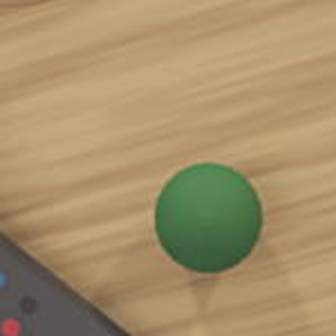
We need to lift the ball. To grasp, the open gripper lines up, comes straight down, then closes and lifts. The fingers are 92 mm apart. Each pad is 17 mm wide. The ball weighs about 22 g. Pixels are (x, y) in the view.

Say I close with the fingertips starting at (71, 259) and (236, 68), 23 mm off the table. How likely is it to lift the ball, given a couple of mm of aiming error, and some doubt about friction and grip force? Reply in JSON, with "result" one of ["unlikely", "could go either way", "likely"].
{"result": "unlikely"}
